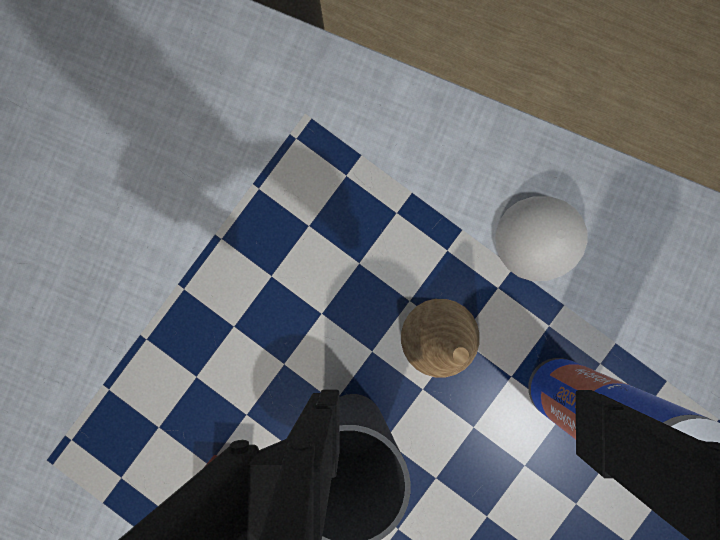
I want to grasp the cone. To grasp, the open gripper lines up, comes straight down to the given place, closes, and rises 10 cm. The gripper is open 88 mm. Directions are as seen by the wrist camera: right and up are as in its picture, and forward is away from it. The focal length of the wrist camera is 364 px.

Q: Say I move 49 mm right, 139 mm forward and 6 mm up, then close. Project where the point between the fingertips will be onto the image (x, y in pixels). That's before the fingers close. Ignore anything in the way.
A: (473, 337)

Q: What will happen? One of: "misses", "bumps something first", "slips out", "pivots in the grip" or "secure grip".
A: secure grip

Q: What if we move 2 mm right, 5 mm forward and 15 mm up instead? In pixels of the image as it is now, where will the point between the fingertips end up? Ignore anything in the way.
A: (458, 378)

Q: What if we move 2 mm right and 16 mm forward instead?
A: (451, 405)

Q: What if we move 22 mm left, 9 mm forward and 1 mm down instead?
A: (397, 415)

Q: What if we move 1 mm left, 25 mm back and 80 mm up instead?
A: (475, 195)

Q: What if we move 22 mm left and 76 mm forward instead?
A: (385, 367)

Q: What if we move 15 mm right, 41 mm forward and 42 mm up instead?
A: (464, 299)
